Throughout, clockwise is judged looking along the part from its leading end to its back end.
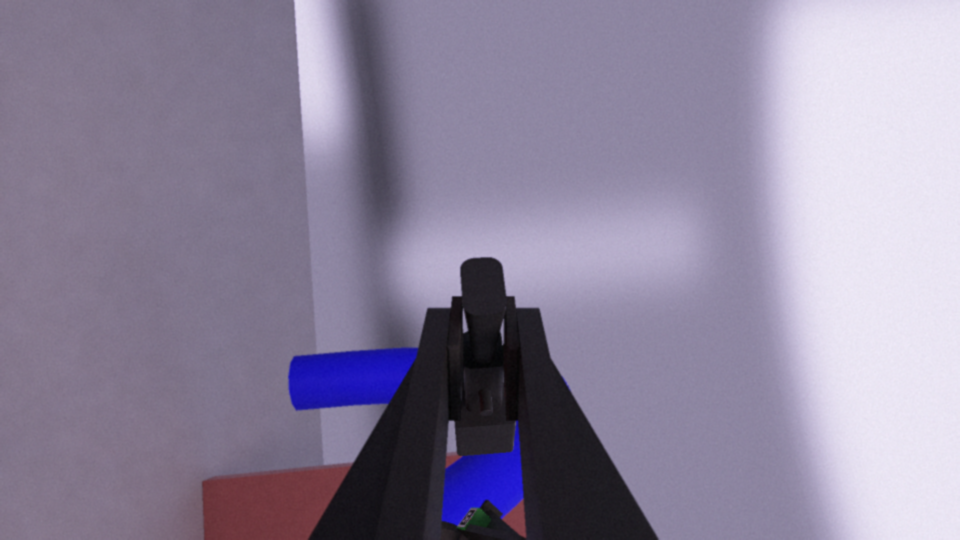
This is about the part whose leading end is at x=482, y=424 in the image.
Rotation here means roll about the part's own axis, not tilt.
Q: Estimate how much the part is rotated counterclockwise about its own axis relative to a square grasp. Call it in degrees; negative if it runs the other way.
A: -5

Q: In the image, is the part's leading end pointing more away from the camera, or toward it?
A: away

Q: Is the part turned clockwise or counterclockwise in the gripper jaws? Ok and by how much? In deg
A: clockwise, 5 degrees
